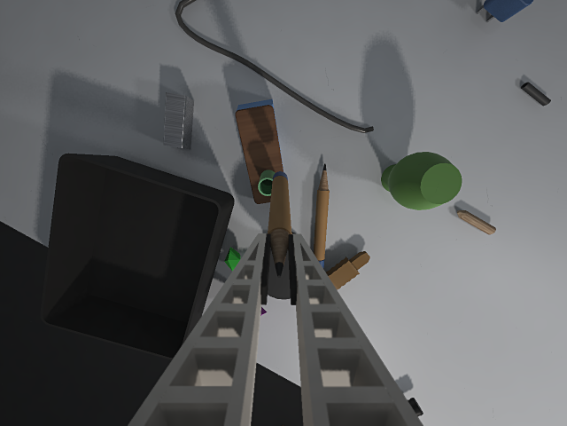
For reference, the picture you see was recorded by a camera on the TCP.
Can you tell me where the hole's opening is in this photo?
(267, 187)
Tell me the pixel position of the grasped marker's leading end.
(280, 178)
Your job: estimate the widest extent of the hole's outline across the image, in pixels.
16
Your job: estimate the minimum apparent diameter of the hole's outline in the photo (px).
15
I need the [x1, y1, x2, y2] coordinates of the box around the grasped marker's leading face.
[273, 172, 286, 184]
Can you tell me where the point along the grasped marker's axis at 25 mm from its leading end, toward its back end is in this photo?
(280, 189)
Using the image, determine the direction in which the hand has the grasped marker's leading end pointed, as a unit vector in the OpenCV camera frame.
[-0.01, -0.48, 0.88]
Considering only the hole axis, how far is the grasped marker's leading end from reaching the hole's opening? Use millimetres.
Unclear at this size: about 0 to 19 mm. A closer look would help.
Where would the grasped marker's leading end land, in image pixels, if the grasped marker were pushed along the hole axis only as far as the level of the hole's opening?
(280, 177)
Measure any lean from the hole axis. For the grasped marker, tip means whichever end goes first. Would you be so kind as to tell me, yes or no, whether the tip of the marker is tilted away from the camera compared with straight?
No
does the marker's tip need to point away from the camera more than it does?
yes
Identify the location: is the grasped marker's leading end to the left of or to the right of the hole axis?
Right
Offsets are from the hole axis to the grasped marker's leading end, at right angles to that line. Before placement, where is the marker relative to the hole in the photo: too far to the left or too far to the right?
It's too far to the right.
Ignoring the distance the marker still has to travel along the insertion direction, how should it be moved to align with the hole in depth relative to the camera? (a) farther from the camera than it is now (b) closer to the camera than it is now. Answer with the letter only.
a
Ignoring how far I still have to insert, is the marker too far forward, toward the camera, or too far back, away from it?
It's too far forward.
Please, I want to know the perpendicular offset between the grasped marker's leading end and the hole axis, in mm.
14.3
